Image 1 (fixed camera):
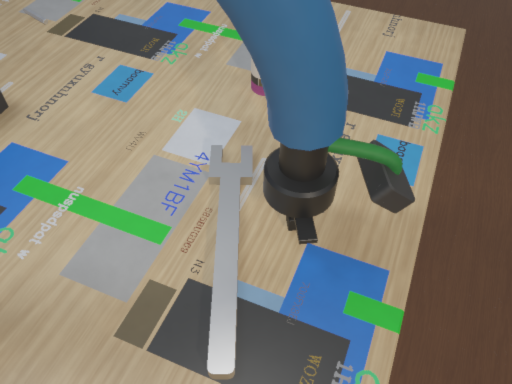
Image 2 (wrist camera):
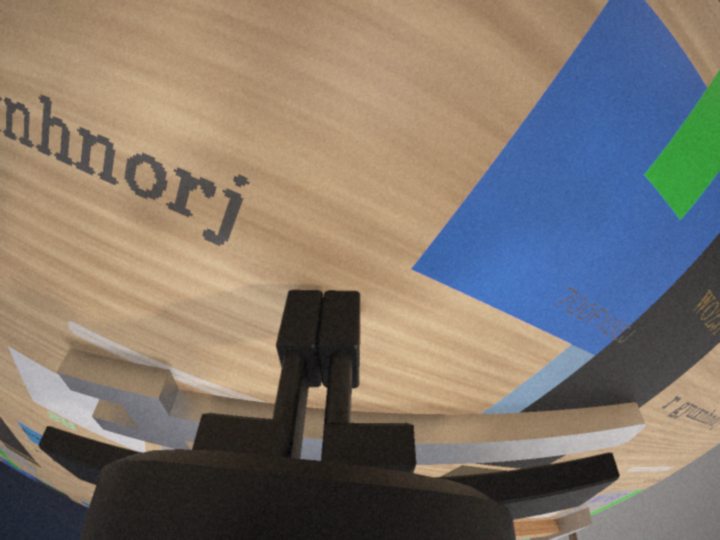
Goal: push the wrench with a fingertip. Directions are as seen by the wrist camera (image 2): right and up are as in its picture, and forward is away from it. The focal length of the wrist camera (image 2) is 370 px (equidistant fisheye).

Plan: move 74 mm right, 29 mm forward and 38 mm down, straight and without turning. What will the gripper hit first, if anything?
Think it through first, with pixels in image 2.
Path of the gripper's tip: (325, 313) to (534, 400)
Height above the table: 5 mm to 5 mm
Nothing is in the way.
Answer: Nothing
